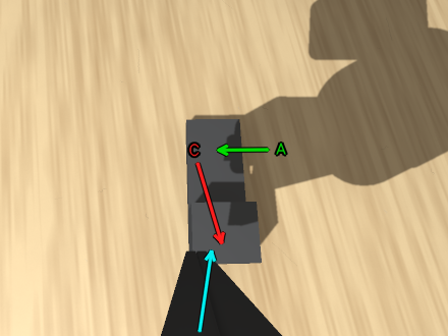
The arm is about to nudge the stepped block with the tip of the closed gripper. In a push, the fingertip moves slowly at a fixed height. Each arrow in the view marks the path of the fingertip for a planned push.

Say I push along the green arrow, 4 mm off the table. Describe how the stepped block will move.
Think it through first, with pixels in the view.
The push goes from (267, 149) to (218, 150).
In the view, it goes mostly left.
The center of mass is at (218, 206). Projected to the push's height, it's at (215, 209).
The push's line passes above the center of mass.
Pushing left, above the center of mass, turns it counterclockwise.
Answer: It slides, and turns counterclockwise by about 20° (seen from above).
